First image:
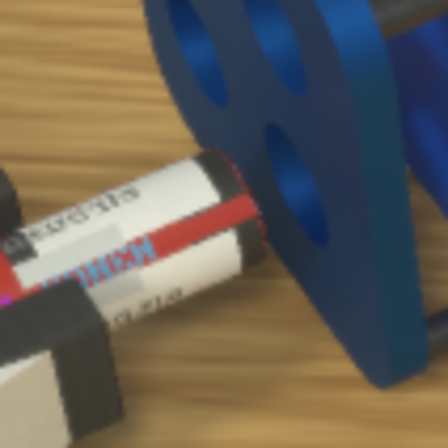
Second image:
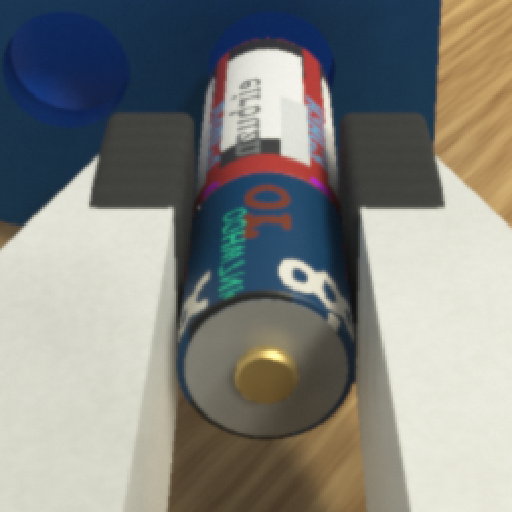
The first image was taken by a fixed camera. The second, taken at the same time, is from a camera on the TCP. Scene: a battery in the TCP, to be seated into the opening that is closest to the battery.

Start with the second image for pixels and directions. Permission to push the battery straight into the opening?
Yes. It's lined up and straight, so slide it straight in.
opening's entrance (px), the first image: (296, 184)
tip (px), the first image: (240, 203)
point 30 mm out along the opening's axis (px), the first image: (59, 287)
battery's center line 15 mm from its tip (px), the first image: (122, 254)
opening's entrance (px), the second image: (271, 70)
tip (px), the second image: (268, 92)
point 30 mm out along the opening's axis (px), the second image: (272, 196)
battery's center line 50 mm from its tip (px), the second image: (266, 369)
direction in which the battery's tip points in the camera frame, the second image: [0.00, -0.34, 0.94]
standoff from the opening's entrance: 6.9 mm
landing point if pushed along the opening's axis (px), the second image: (268, 68)
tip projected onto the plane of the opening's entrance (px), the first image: (294, 180)
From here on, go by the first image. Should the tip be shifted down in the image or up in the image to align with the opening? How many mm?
down, 0.6 mm
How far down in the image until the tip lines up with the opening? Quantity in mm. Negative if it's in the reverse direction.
+0.6
